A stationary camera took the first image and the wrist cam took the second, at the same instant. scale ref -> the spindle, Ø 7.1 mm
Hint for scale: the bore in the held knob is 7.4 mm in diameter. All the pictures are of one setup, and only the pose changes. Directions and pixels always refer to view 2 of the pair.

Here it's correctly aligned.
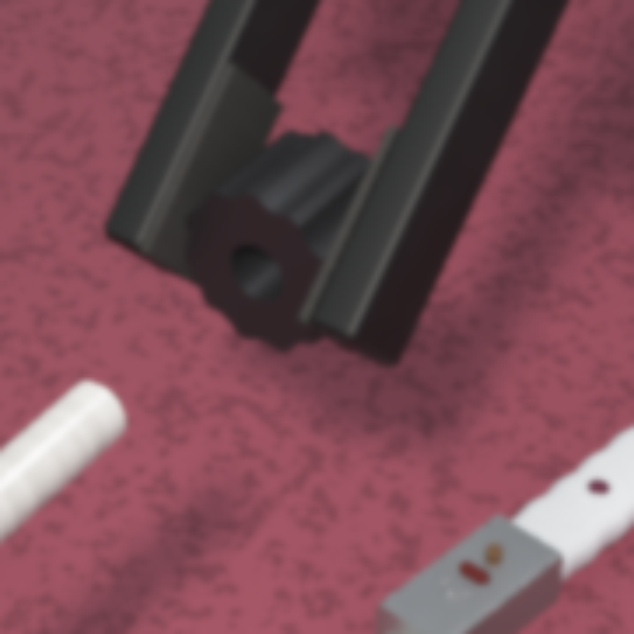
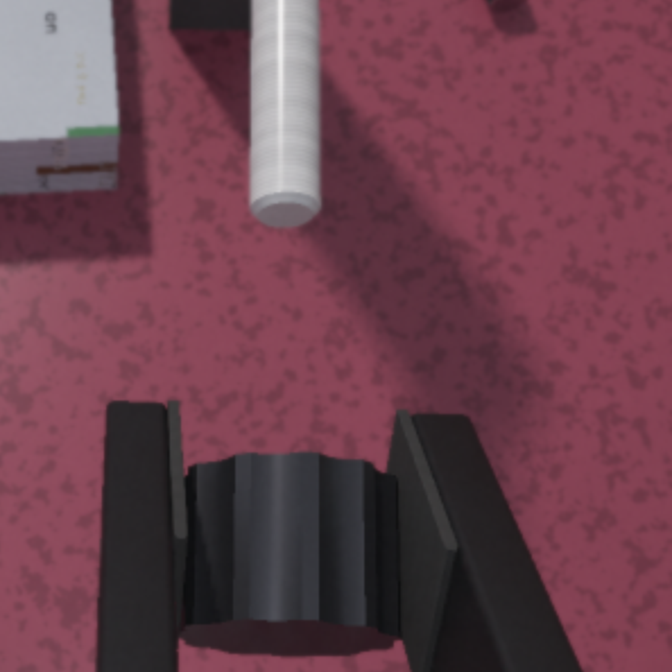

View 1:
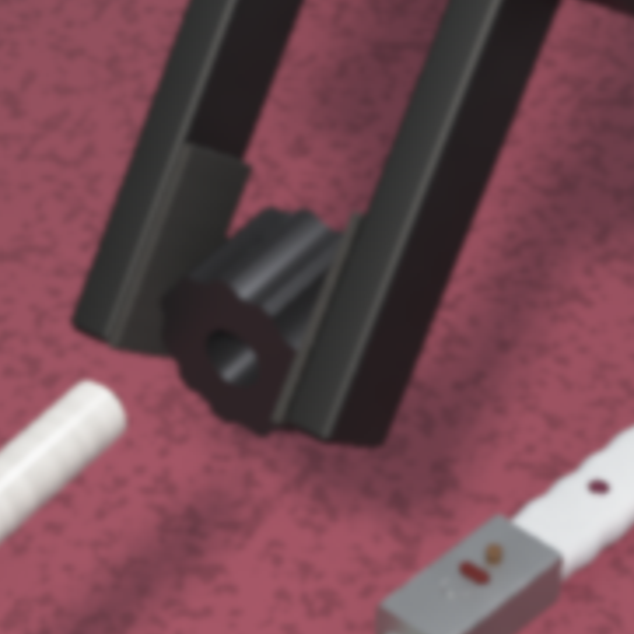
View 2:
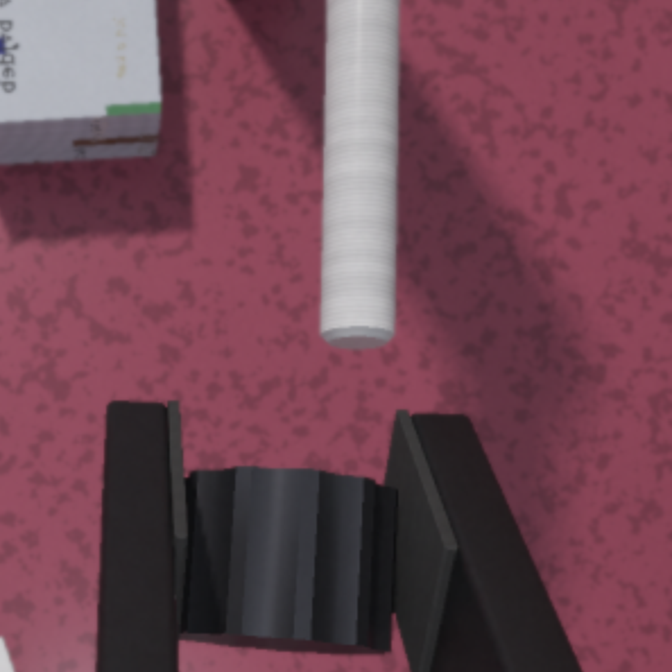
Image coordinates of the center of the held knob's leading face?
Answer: [285, 487]

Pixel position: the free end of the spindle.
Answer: [357, 342]

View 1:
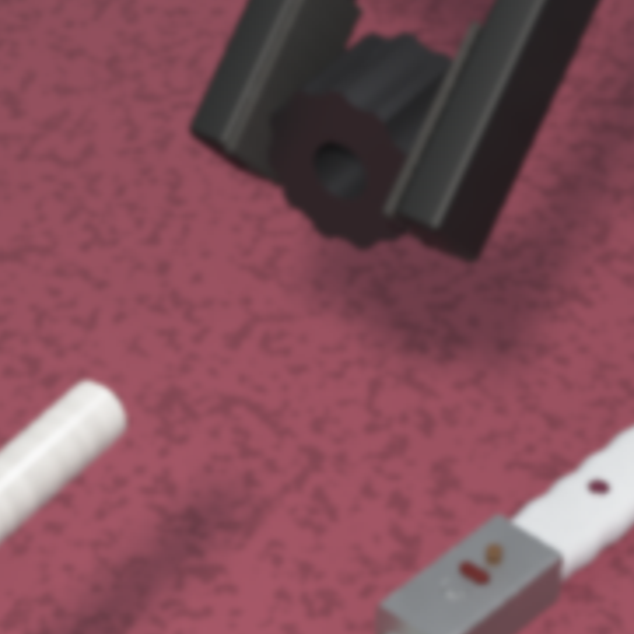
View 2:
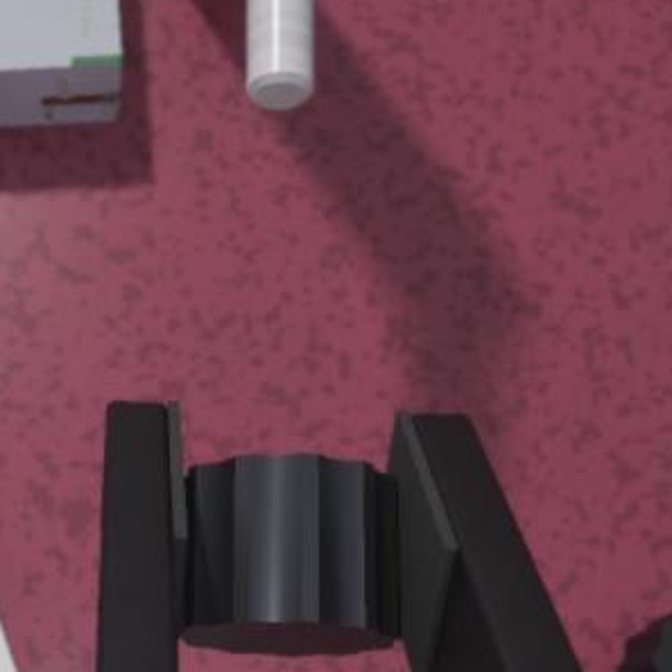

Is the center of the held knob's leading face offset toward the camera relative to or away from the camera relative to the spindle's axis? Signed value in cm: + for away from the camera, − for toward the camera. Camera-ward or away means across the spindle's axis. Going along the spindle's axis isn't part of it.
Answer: -0.44

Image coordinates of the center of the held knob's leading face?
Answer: [284, 484]

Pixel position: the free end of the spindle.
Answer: [280, 96]

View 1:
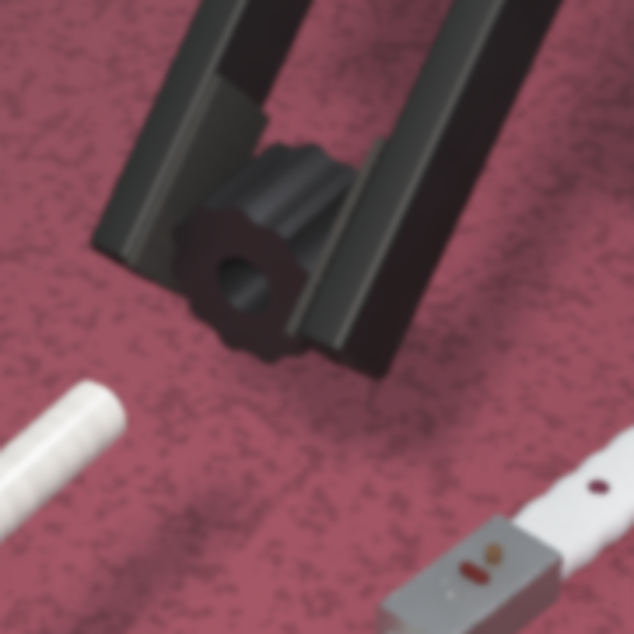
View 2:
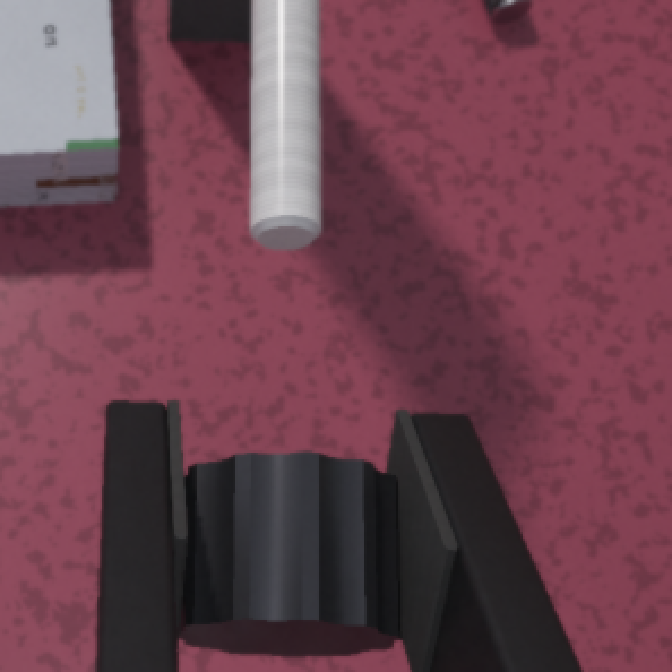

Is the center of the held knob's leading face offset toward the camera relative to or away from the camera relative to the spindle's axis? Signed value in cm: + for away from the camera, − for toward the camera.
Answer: 0.01

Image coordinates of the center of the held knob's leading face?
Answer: [284, 483]

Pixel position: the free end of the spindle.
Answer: [285, 238]

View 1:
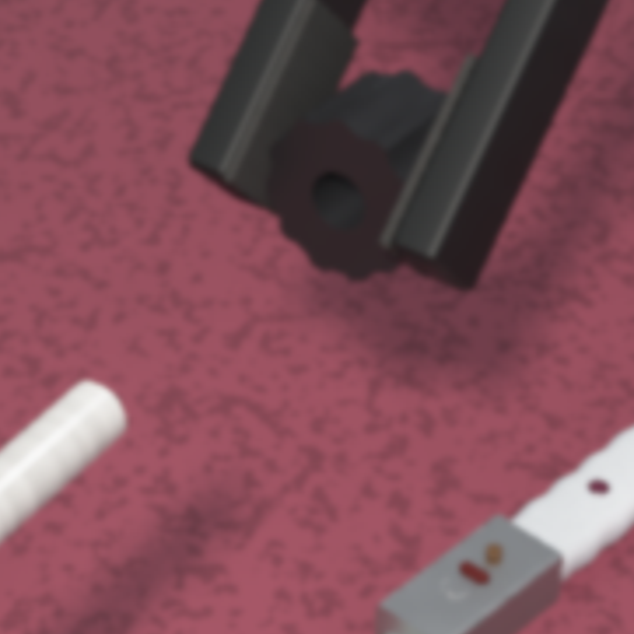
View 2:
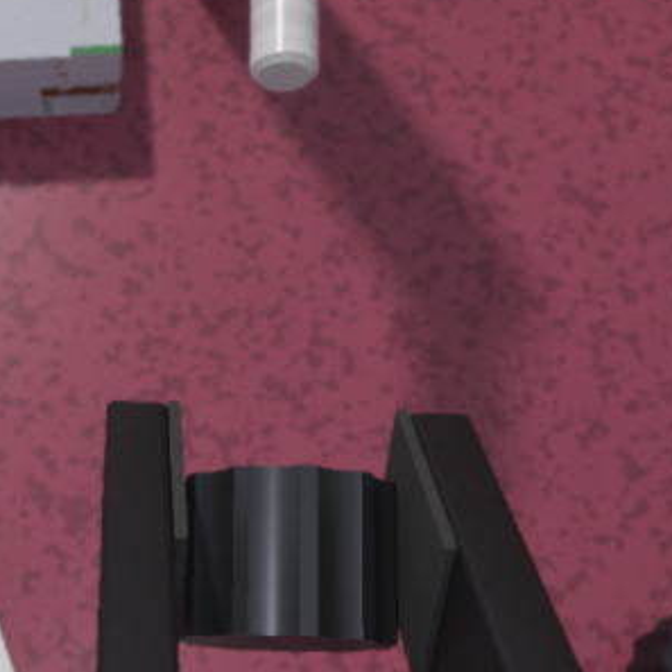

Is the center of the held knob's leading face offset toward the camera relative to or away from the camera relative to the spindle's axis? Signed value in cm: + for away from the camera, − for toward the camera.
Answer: -0.01

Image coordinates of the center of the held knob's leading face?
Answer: [283, 486]

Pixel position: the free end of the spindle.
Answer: [284, 77]

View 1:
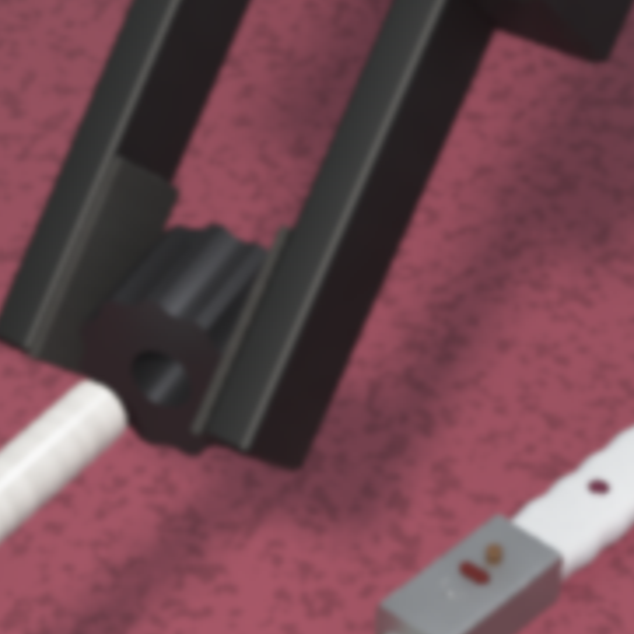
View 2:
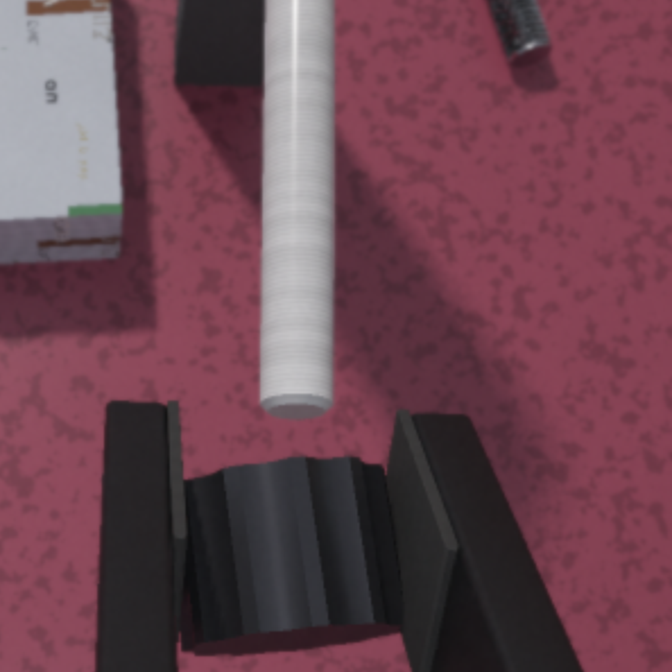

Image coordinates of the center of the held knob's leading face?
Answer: [272, 484]

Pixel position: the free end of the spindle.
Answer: [296, 411]
